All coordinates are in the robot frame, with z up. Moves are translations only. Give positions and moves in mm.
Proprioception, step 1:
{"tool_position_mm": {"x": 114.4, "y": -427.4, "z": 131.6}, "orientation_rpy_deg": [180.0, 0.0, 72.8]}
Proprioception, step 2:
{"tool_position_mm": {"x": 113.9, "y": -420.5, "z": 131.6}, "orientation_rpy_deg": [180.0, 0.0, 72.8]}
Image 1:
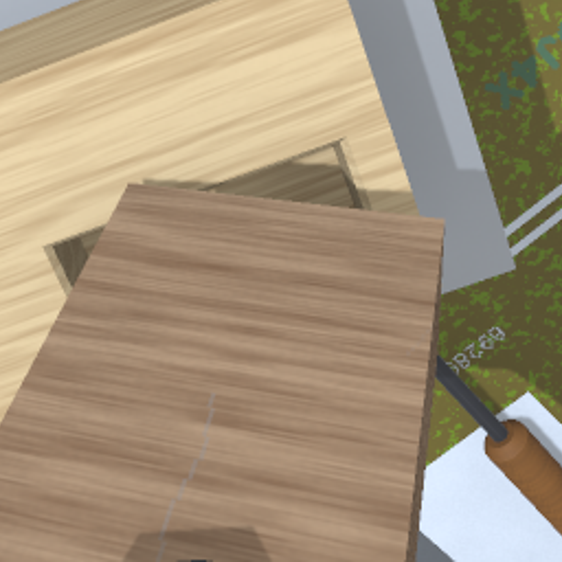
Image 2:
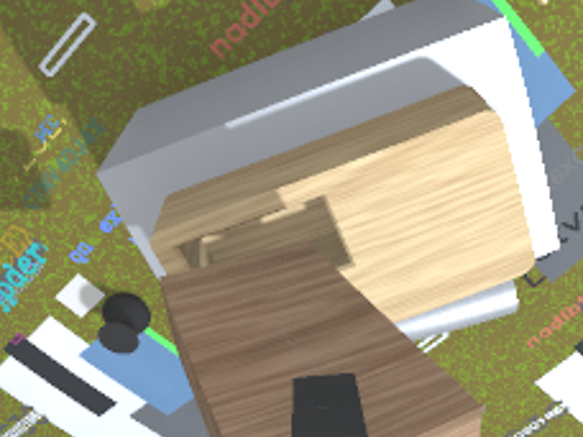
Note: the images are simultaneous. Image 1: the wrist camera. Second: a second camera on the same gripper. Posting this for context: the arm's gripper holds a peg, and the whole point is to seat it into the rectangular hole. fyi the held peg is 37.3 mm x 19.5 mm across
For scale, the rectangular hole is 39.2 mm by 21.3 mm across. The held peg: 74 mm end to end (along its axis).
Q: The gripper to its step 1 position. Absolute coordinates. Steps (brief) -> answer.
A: Now at {"x": 113.9, "y": -420.5, "z": 131.6}
Move by {"x": 0.5, "y": -6.9, "z": 0.0}
x: 113.9 + 0.5 = 114.4
y: -420.5 - 6.9 = -427.4
z: 131.6 + 0.0 = 131.6
Final answer: {"x": 114.4, "y": -427.4, "z": 131.6}
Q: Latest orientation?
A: [180.0, 0.0, 72.8]
